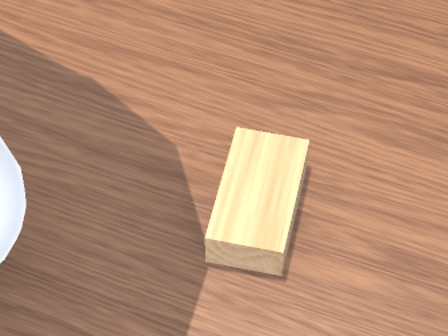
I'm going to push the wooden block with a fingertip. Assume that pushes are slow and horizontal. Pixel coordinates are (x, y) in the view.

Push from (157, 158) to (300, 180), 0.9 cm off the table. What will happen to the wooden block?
It slides, and turns clockwise by about 55° (seen from above).
